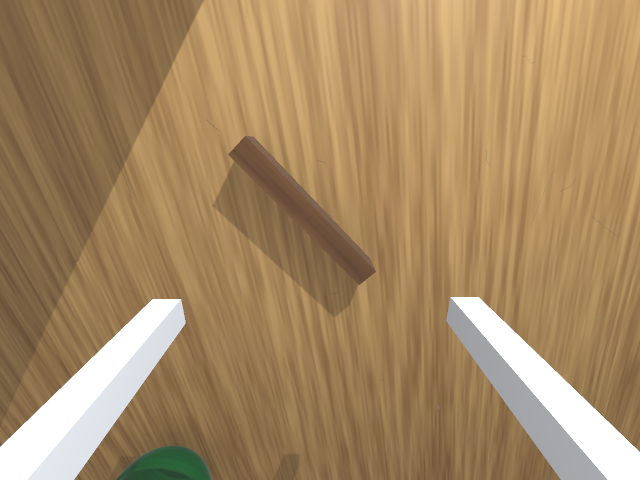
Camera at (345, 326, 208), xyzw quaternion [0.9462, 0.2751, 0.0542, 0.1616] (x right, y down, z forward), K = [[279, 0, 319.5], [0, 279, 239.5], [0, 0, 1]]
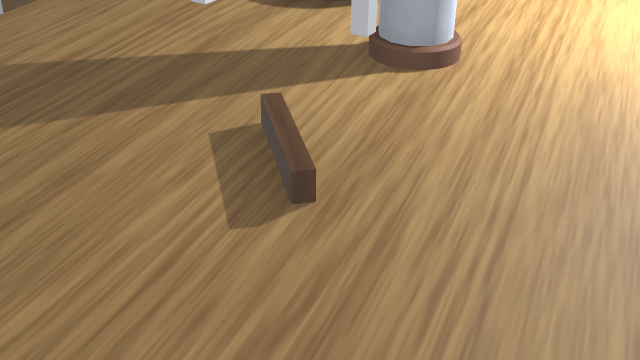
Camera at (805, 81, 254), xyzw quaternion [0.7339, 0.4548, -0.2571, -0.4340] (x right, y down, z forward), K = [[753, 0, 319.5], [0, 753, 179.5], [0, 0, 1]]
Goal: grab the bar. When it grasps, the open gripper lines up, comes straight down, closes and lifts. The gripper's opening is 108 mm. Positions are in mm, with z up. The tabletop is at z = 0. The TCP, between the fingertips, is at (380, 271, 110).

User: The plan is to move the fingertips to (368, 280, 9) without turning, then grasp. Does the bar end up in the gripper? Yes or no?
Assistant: Yes

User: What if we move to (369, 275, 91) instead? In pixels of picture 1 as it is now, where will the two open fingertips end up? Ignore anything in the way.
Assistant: (182, 270) and (416, 268)

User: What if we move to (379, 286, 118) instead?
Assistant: (186, 291) and (481, 289)
